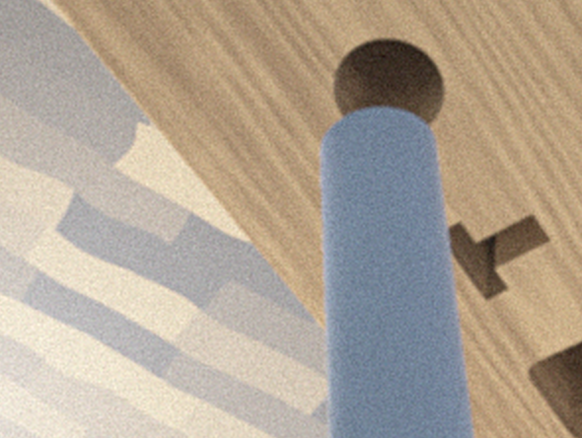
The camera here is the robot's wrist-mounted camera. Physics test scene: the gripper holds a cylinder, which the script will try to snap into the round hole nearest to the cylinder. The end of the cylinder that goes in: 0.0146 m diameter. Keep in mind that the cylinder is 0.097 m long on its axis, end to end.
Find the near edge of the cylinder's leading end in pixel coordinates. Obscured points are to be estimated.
(386, 109)
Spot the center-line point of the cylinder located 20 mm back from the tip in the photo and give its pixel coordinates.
(387, 259)
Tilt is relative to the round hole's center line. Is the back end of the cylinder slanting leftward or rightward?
It slants rightward.
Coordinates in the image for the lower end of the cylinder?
(378, 141)
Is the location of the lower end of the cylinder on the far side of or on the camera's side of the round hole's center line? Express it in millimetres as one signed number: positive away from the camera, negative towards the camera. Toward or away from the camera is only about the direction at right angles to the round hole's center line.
0
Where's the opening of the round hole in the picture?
(388, 90)
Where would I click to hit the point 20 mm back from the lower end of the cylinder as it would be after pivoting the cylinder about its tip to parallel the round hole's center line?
(361, 223)
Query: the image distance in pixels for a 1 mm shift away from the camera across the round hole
6.6
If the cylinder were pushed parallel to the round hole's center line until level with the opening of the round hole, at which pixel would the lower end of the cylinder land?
(388, 89)
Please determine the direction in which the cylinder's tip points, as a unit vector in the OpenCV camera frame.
[-0.10, -0.72, 0.69]
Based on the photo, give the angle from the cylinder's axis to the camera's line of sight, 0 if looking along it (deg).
42.8
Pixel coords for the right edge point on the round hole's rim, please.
(443, 101)
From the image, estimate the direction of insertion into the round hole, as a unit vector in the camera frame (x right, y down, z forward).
[0.03, -0.51, 0.86]
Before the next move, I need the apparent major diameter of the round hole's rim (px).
112
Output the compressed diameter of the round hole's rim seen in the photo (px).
100
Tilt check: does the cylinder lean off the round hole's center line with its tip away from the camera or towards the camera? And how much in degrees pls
13.6° towards
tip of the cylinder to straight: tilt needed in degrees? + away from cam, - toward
+13.6°
